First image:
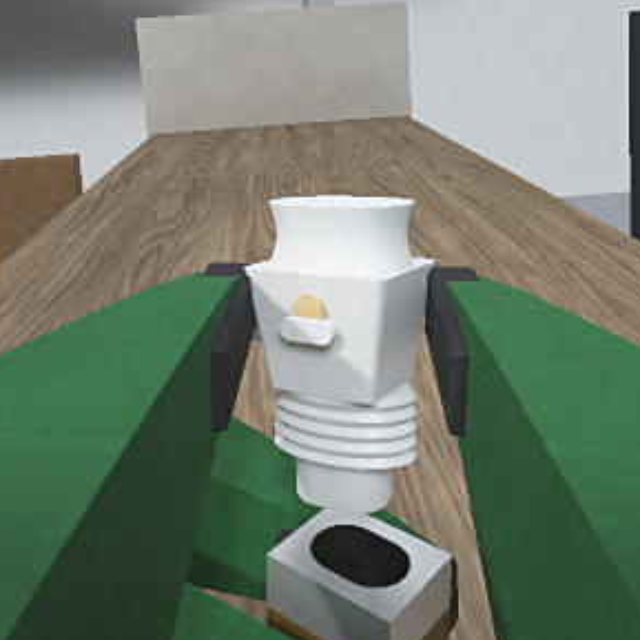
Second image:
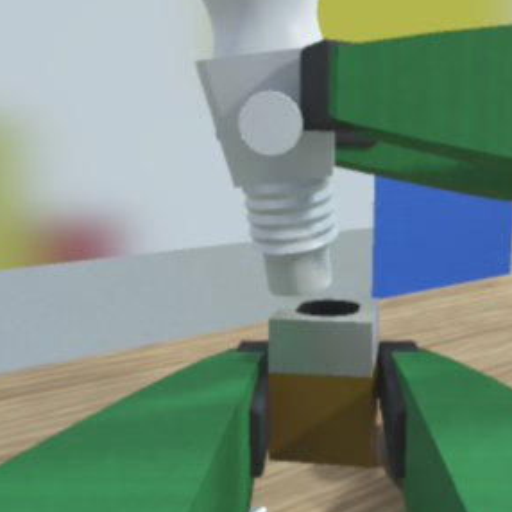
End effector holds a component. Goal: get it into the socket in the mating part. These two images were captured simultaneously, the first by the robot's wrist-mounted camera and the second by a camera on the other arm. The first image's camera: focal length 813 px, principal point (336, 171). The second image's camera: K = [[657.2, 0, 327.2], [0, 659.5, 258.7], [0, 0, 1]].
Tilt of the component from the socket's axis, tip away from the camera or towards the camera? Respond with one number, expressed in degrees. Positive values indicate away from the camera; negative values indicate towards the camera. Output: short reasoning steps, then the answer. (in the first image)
Tip at (344, 495)
30 mm back along its center line: (342, 303)
If it were straight, that would be at (347, 313)
The difference has a component of 12.6 px away from the camera
At about 2.54 px/mm, that's 12.6 / 2.54 = 5.0 mm
Its tail end leans asin(5.0 / 30) = 10° that way, so its tip points towards the camera
So: -10

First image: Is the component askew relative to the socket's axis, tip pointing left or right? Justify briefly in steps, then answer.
Tip at (344, 495)
30 mm back along its center line: (342, 303)
If it were straight, that would be at (347, 313)
The difference has a component of 6.3 px left
At about 6.66 px/mm, that's 6.3 / 6.66 = 0.9 mm
Its tail end leans asin(0.9 / 30) = 2° that way, so its tip points right
So: right

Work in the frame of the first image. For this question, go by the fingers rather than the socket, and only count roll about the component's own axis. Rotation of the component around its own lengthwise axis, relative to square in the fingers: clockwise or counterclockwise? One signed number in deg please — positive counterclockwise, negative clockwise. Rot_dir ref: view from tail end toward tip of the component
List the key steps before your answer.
Across its tip, its midline runs from (304, 485) to (386, 505)
Square in the fingers, that would run from (297, 495) to (390, 495)
So it's rolled about 29° clockwise
So: -29

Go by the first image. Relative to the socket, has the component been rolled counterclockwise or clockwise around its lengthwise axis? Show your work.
Across its tip, its midline runs from (304, 485) to (386, 505)
Matched to the socket, that would run from (307, 483) to (382, 508)
So it's rolled about 8° counterclockwise
So: counterclockwise

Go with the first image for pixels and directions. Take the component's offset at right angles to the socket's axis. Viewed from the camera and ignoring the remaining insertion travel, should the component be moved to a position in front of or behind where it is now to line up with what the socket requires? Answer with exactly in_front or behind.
in_front

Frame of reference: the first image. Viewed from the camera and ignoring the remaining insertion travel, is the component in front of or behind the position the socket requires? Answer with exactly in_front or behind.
behind

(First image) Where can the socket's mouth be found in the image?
(359, 554)

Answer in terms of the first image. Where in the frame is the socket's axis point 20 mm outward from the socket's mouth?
(362, 432)

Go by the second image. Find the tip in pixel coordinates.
(300, 283)

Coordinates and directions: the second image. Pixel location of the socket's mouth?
(328, 307)

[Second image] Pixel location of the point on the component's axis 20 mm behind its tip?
(284, 163)

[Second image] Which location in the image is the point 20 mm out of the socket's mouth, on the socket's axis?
(330, 193)

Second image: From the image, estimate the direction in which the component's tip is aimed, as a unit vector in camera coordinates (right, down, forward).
[0.12, 0.97, 0.22]

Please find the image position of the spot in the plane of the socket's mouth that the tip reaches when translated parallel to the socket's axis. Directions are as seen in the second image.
(300, 313)

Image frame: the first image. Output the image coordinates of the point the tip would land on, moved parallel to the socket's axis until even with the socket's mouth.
(343, 524)

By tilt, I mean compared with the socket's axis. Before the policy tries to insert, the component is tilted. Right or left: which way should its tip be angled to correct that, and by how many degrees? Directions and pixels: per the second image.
Left, 8 degrees

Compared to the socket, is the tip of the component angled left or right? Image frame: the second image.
Right.
